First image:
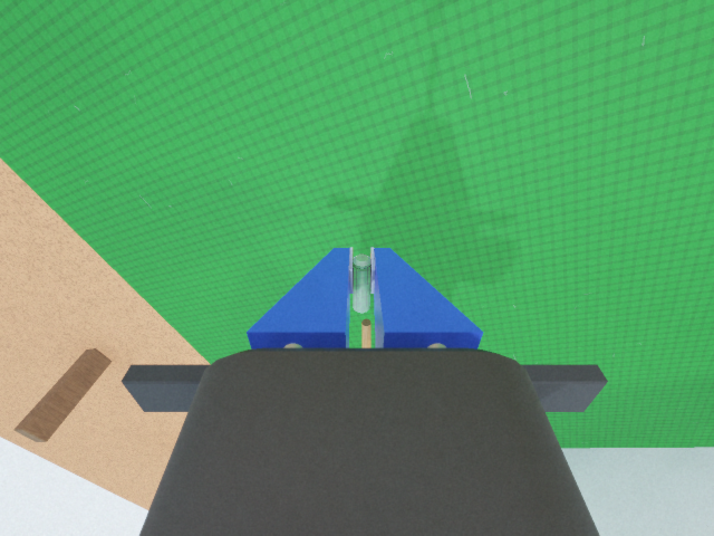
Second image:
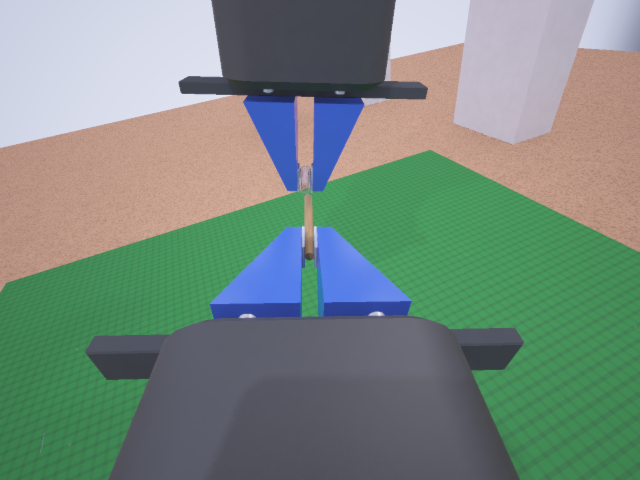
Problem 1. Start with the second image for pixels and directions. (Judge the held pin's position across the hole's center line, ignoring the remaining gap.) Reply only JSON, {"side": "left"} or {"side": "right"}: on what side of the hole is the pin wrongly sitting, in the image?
{"side": "right"}

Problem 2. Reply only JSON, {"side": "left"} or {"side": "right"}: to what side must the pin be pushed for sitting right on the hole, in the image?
{"side": "left"}
